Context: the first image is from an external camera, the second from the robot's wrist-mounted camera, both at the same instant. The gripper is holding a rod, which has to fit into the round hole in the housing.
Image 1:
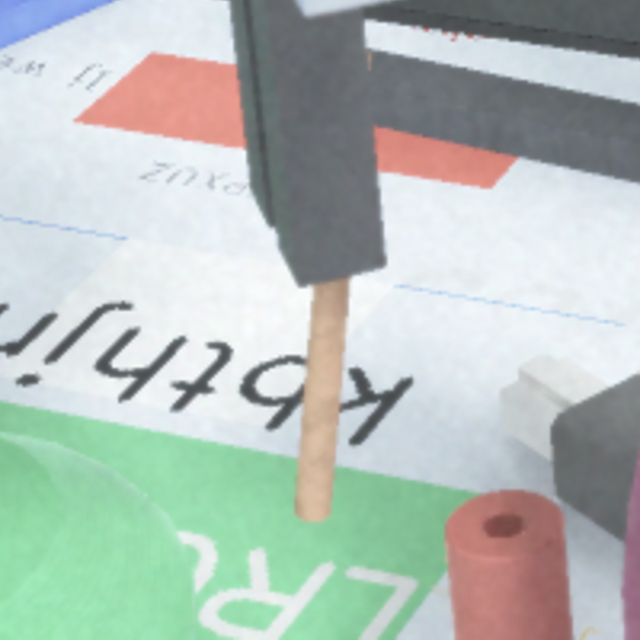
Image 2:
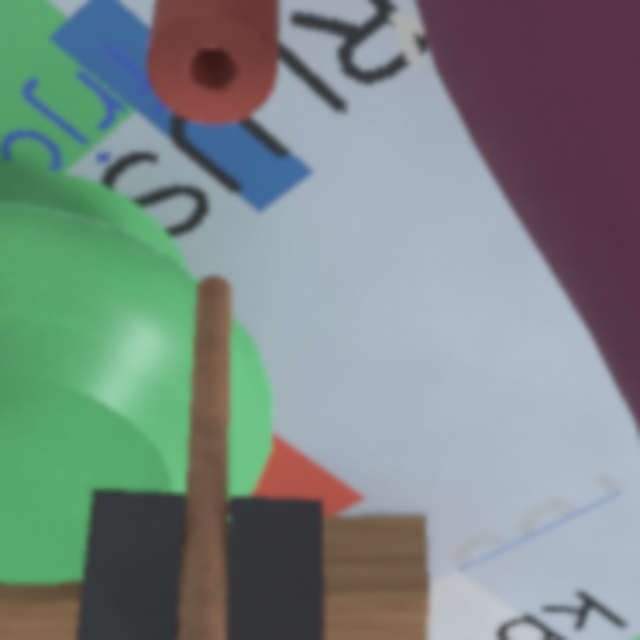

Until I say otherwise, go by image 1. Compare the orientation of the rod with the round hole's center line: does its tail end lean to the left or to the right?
Right

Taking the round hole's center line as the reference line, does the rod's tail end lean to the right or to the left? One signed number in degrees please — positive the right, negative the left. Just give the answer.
+9

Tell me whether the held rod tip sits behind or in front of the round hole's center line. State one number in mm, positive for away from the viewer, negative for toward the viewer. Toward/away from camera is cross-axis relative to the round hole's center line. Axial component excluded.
-6.1

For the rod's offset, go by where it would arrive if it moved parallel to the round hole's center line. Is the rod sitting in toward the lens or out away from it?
in

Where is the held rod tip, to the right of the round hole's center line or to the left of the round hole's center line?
Left

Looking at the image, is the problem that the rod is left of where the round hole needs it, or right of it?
It's left of it.

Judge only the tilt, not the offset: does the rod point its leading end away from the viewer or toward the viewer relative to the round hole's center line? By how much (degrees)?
0°
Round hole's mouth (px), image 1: (504, 522)
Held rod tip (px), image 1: (312, 511)
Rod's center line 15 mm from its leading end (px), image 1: (322, 397)
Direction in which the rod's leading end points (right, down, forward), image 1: [-0.13, 0.92, 0.36]
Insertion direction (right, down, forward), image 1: [0.03, 0.92, 0.40]
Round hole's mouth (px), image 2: (211, 71)
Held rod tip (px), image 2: (214, 290)
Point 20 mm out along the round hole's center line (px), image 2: (200, 195)
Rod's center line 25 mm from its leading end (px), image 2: (209, 430)
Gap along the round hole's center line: 9.4 mm
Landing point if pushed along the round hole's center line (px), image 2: (218, 235)
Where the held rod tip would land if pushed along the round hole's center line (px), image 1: (320, 579)

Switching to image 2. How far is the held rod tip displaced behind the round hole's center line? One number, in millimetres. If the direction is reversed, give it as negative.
+22.2

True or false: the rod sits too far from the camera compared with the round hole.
True
